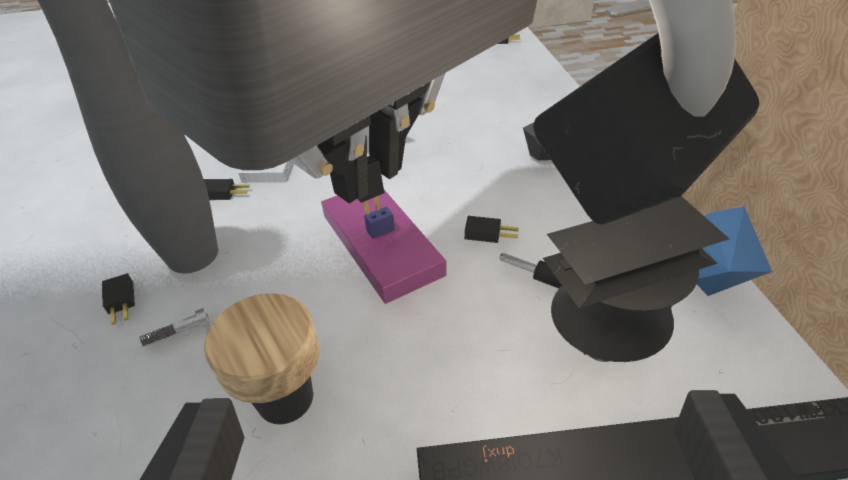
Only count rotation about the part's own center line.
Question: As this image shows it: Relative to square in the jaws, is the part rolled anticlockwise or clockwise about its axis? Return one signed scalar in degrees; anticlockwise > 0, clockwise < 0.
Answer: -19
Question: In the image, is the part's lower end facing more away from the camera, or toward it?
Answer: away
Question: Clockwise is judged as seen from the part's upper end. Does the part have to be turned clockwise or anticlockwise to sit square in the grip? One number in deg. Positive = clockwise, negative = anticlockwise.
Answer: -19
